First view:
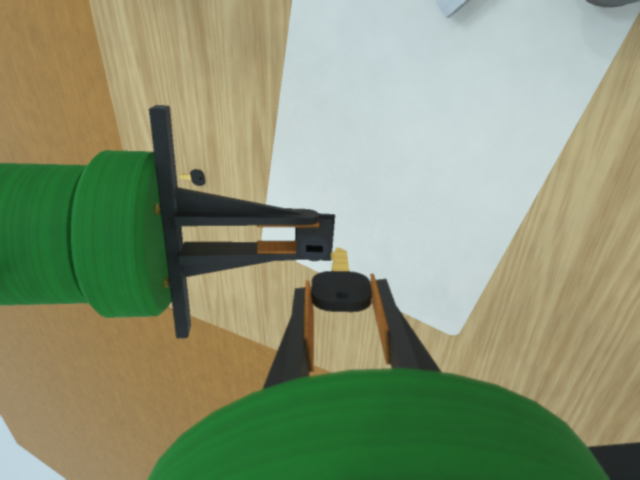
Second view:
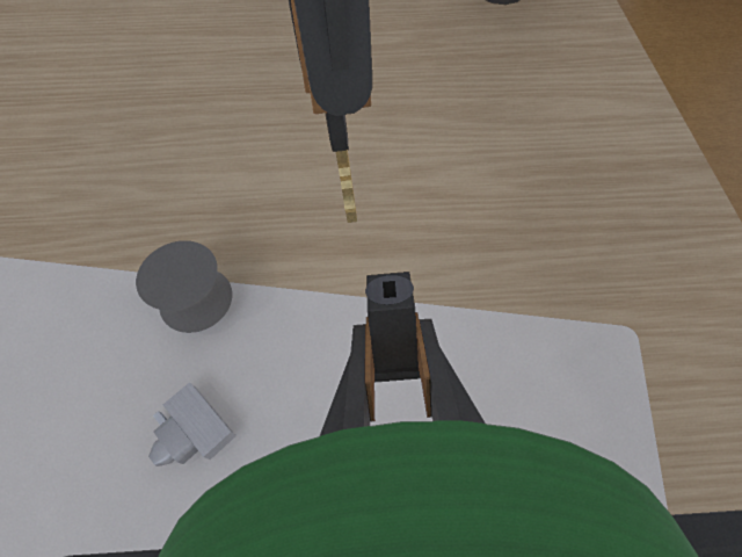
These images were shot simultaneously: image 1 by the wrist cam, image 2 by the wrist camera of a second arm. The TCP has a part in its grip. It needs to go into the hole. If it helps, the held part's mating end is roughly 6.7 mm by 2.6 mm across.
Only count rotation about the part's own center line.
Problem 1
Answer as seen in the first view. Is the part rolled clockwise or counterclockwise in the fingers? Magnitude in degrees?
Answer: Clockwise, 8°
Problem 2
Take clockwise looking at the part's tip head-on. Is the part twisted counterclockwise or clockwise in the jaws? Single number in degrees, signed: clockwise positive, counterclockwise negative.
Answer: -8
